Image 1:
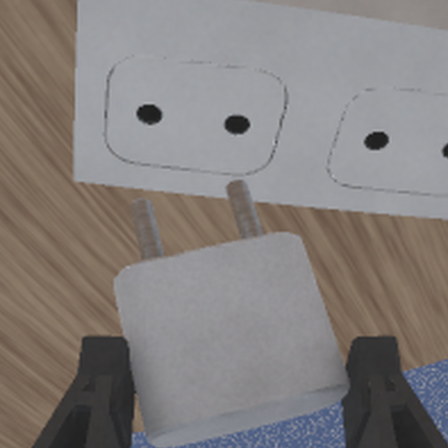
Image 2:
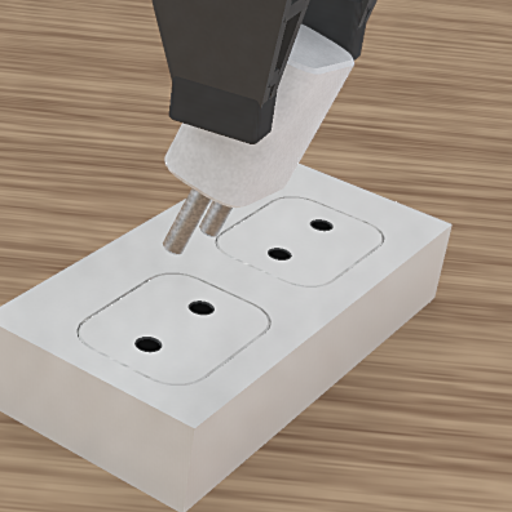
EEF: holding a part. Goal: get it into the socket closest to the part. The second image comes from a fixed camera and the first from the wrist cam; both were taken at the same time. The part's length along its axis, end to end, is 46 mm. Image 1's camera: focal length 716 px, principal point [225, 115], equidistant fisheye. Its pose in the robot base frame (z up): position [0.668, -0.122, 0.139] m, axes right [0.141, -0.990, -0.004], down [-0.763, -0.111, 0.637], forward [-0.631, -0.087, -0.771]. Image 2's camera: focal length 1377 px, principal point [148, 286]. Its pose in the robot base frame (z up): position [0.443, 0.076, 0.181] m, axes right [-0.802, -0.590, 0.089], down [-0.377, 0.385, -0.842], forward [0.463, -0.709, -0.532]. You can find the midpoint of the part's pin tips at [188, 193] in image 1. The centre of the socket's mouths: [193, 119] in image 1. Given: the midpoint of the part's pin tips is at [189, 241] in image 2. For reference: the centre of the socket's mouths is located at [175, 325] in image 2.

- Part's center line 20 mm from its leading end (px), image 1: [213, 287]
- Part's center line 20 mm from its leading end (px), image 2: [235, 156]
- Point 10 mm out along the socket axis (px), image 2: [180, 285]
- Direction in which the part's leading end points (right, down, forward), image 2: [-0.43, 0.81, 0.39]
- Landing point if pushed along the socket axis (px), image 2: [179, 327]
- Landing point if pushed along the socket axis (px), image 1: [192, 123]

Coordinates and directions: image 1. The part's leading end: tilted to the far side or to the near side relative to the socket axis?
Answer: Near side

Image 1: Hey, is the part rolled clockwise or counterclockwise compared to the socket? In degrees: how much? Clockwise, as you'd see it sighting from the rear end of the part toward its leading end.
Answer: 8° counterclockwise

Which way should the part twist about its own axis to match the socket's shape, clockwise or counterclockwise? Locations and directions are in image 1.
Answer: Clockwise

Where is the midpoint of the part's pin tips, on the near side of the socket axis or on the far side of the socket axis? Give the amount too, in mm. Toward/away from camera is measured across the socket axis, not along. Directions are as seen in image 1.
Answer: 1.0 mm to the far side

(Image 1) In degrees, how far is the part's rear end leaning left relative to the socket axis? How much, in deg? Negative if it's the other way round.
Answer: -16

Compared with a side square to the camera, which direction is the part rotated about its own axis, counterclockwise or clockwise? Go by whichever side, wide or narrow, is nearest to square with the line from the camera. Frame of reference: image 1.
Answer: Clockwise
